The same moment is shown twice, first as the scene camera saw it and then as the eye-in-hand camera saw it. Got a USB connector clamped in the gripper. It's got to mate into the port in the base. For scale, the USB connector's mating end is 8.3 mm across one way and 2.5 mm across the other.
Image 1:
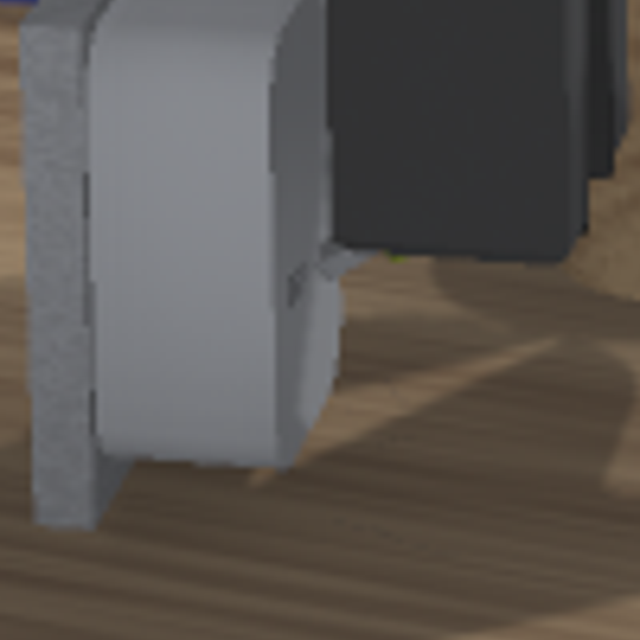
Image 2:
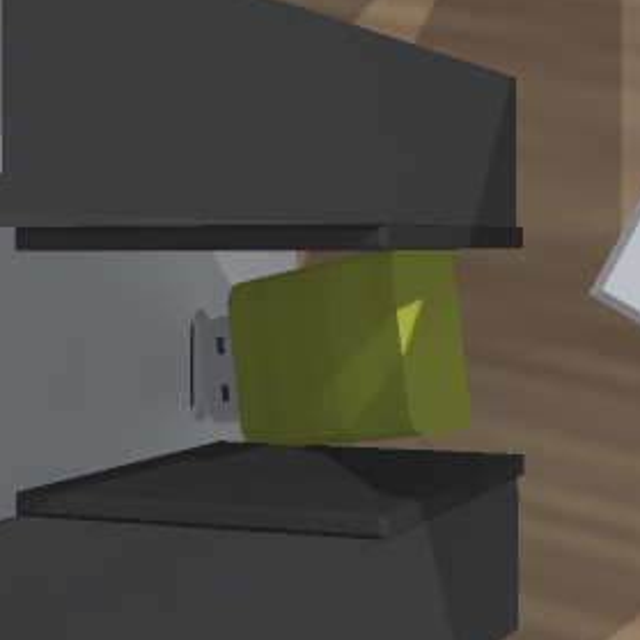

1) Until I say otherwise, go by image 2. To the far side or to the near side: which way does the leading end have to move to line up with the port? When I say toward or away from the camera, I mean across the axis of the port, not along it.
Far side
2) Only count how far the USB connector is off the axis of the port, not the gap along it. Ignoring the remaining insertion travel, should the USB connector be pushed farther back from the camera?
Yes.
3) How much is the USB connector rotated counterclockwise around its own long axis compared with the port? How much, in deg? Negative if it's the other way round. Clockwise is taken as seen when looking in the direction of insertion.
0
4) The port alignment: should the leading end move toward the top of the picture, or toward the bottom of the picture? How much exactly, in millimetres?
0 mm
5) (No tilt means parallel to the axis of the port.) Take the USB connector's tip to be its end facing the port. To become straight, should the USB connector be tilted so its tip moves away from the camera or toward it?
It should be tilted so its tip moves toward the camera.
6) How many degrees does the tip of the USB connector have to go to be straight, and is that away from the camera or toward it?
32°, toward the camera
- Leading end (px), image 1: [324, 261]
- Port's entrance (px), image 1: [297, 283]
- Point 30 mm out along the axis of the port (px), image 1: [591, 304]
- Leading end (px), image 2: [216, 371]
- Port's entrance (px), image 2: [200, 365]
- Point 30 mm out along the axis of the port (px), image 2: [555, 374]
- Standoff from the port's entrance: 3 mm
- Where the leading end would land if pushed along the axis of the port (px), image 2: [183, 370]
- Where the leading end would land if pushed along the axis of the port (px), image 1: [296, 259]
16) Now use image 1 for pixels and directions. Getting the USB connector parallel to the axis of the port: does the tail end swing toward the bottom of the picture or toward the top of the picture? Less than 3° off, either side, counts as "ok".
Down
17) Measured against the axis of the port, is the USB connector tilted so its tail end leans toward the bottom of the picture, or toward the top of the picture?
Up
